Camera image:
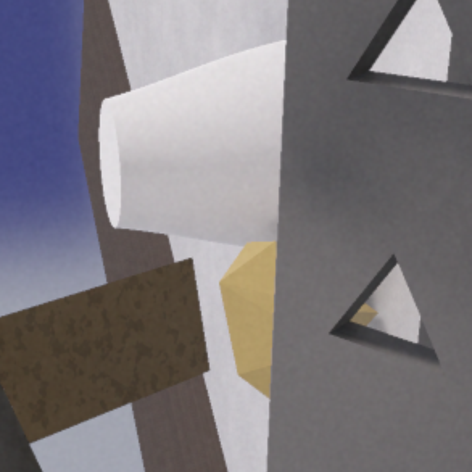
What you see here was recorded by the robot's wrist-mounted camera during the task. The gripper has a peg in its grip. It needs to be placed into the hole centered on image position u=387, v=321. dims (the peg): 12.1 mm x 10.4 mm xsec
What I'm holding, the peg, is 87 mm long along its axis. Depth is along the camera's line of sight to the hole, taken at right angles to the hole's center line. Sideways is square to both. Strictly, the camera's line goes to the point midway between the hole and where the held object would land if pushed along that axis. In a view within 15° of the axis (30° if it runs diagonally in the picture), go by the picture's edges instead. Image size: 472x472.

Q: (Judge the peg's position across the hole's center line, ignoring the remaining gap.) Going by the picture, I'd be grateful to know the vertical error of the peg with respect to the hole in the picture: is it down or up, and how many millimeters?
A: Up, 12 mm
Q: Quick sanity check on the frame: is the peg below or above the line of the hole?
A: Above
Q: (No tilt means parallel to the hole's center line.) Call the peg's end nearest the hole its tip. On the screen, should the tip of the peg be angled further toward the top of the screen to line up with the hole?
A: Yes
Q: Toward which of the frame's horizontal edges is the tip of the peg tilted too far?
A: Toward the bottom edge
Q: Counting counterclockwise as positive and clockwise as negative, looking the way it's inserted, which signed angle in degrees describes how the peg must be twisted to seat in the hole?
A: 13°
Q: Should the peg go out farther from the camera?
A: No
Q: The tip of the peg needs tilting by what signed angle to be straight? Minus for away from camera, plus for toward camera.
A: +4°
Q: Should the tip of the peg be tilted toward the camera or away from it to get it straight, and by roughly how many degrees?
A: Toward the camera, 4°
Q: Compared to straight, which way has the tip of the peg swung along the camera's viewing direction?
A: Away from the camera
